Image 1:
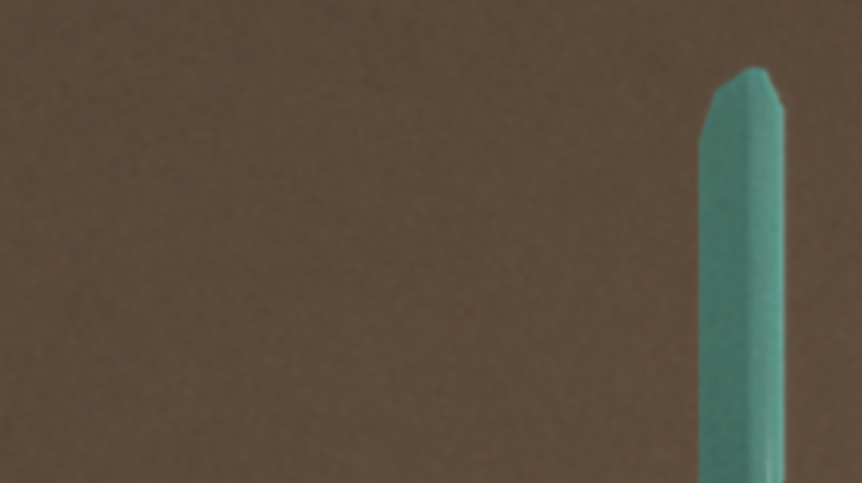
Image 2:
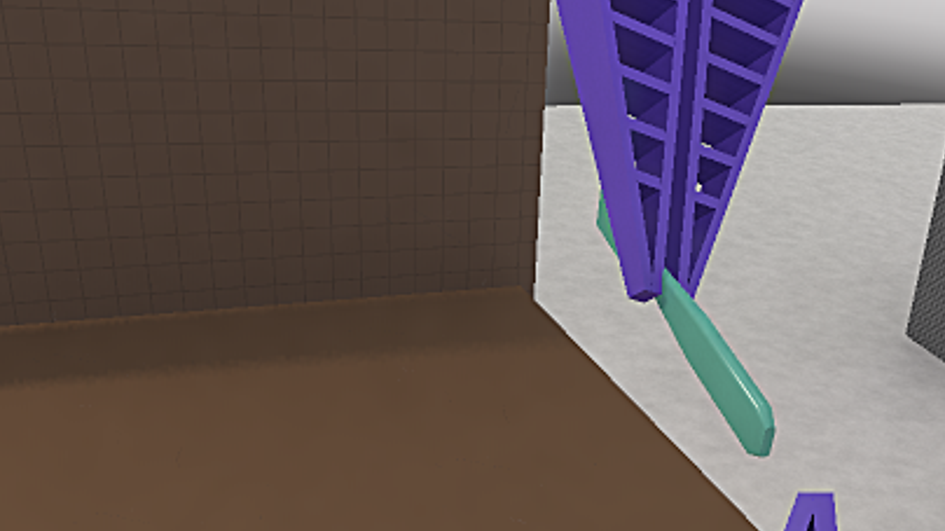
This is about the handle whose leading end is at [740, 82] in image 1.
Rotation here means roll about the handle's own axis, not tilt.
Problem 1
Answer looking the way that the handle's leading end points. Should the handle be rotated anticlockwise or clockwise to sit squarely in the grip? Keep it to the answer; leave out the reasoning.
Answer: anticlockwise
